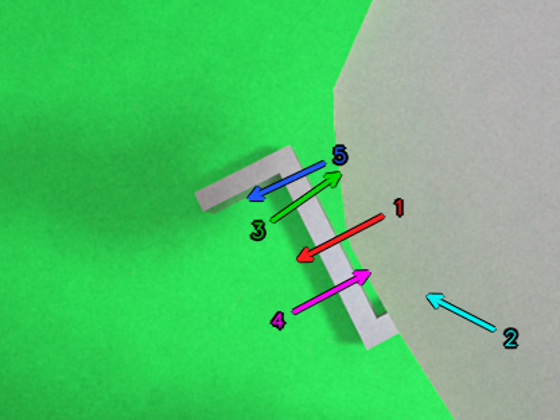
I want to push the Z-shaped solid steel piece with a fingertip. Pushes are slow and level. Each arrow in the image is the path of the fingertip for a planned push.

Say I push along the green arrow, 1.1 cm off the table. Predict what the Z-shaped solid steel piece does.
It slides, and turns clockwise by about 25° (seen from above).
